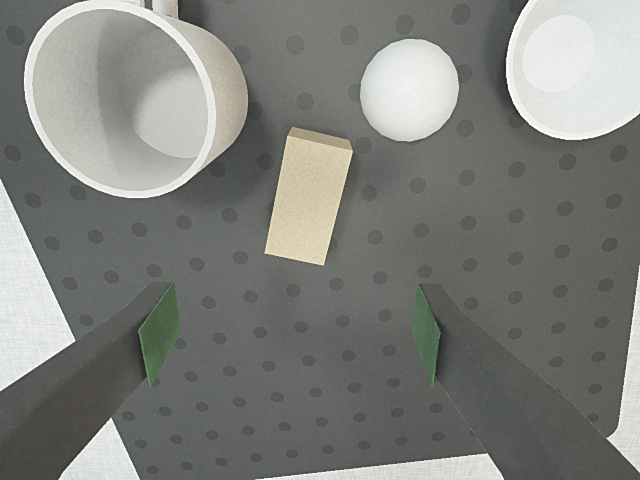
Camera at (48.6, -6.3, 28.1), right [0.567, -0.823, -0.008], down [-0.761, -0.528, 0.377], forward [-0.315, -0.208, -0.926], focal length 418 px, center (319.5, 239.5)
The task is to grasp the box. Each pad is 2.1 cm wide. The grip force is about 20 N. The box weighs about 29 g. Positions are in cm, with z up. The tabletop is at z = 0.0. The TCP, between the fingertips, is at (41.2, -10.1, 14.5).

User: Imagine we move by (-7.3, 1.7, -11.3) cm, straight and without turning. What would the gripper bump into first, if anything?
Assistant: Nothing

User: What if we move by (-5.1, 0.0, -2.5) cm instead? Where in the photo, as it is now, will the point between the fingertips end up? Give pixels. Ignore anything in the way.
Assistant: (239, 357)

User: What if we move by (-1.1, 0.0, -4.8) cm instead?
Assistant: (289, 272)

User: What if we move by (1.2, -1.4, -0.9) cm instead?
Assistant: (343, 291)

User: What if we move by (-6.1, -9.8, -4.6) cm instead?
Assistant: (385, 426)
